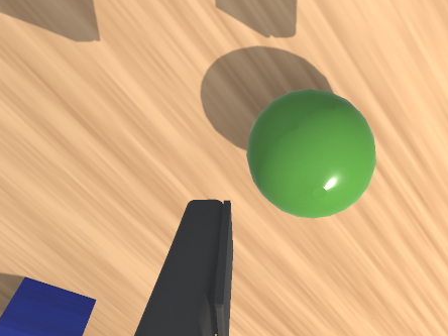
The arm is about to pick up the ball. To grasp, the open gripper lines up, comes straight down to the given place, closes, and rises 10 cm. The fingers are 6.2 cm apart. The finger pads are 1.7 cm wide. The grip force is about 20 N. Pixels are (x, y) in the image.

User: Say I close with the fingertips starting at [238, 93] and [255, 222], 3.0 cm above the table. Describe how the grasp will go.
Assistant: It slips out as the fingers close.
